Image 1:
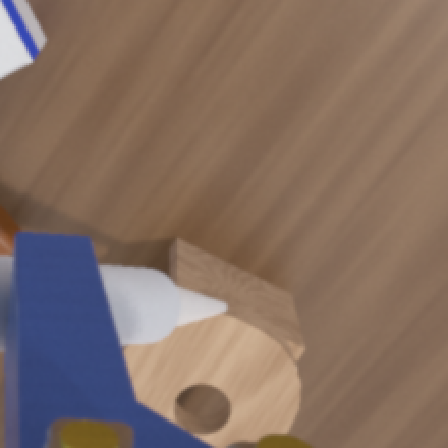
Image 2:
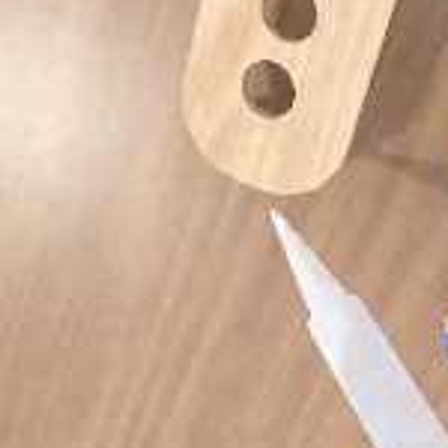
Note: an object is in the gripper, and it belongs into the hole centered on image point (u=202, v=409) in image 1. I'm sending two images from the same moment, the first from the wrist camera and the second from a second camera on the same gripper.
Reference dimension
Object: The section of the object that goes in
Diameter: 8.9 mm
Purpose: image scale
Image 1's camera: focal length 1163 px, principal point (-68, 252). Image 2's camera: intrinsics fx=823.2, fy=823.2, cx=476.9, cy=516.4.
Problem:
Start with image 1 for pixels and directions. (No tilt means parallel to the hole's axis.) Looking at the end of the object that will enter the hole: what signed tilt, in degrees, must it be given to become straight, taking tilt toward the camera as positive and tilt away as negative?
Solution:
23°

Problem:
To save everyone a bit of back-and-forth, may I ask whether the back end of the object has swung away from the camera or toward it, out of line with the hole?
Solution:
Toward

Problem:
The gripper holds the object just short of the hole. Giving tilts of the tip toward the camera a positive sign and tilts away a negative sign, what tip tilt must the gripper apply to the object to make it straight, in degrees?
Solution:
+23°

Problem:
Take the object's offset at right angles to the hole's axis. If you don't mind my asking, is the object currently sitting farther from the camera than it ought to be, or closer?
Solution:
closer

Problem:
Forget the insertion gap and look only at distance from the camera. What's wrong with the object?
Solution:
Too close to the camera.

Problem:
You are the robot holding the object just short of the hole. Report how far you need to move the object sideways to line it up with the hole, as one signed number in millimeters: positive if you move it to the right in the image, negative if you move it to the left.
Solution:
-5 mm

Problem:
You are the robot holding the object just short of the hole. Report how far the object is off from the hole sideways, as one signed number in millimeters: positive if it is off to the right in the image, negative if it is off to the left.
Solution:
+5 mm

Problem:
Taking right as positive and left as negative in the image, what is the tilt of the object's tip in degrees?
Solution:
19°

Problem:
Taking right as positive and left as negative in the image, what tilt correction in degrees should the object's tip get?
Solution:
-19°
